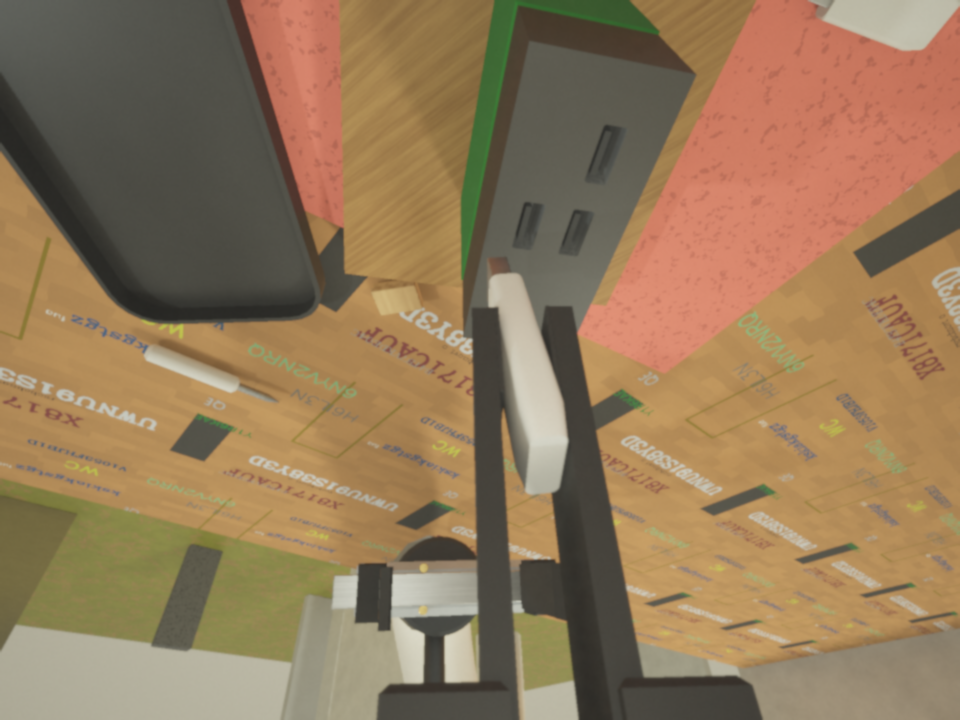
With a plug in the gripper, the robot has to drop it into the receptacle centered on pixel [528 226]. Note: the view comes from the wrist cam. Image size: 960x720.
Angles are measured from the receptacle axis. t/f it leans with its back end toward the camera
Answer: true
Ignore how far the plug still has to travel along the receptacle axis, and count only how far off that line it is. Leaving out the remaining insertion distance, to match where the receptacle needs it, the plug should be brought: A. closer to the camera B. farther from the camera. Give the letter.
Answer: A
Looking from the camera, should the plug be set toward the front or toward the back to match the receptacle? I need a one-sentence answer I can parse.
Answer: It should be set toward the front.
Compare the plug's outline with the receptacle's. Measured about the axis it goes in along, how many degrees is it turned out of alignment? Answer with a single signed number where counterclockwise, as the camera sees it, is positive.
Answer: +10 degrees
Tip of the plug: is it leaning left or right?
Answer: Left.
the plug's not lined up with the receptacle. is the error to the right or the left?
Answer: to the left
